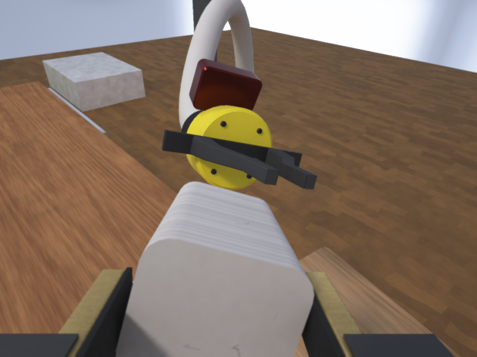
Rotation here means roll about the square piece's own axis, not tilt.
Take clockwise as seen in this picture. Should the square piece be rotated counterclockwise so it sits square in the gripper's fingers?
Yes
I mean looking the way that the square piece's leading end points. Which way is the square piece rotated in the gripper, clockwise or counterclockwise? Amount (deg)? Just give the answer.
Clockwise, 14°
